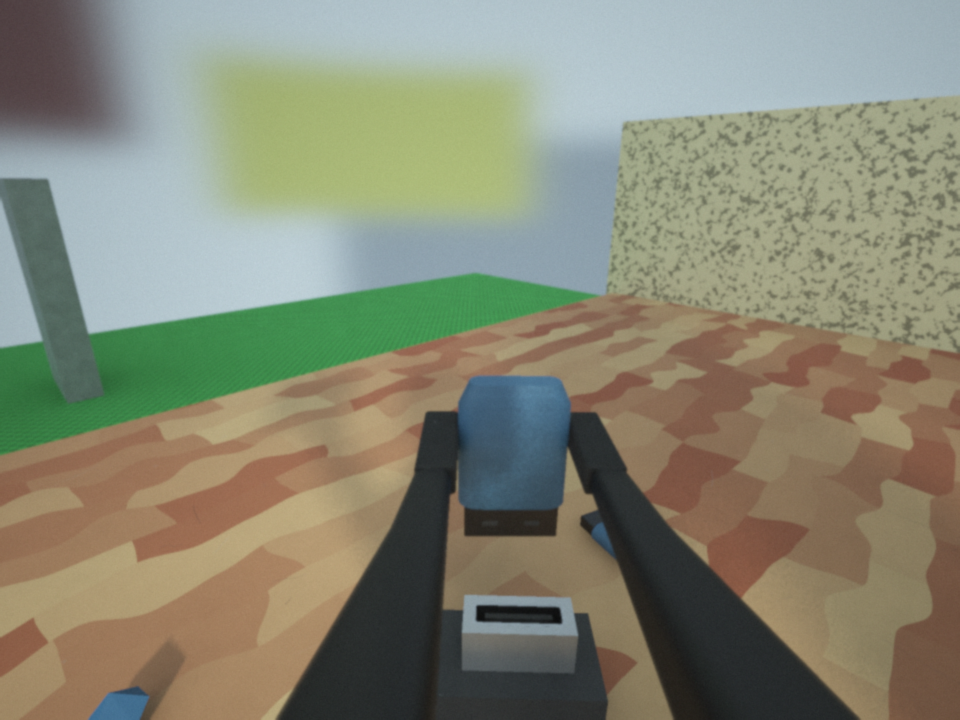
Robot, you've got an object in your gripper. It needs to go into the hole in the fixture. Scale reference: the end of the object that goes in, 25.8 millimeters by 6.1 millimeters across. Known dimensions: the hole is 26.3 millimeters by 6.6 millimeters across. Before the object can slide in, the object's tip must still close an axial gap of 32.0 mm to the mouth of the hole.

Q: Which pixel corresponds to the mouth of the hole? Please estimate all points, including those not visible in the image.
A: (518, 614)
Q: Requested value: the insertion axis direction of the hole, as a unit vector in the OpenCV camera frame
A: [-0.01, 0.94, 0.33]
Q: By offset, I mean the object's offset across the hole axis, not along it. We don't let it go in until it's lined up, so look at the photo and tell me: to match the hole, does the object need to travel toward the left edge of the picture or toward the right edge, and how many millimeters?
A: Toward the right edge, 3.8 mm
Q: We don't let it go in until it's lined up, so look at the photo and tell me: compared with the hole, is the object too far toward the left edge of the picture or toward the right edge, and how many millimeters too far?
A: Toward the left edge, 3.8 mm
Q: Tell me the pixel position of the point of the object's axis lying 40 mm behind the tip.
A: (514, 401)
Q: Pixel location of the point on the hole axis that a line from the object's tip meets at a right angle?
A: (523, 527)
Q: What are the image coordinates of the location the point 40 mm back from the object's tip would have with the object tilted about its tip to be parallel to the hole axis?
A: (514, 401)
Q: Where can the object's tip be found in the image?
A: (509, 530)
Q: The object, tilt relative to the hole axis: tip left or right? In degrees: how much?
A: 0°
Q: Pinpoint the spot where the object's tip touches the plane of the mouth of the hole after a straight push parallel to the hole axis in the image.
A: (506, 616)
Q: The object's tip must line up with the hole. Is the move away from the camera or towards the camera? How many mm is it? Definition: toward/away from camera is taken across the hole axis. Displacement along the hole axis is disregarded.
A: away, 1.4 mm
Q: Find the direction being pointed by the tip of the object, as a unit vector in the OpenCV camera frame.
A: [-0.01, 0.94, 0.33]
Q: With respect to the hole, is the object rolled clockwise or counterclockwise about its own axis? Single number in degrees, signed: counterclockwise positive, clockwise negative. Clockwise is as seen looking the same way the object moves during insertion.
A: 2
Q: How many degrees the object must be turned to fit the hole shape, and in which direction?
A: 2° clockwise
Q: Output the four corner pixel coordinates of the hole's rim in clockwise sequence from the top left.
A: (476, 604), (560, 606), (563, 624), (475, 622)
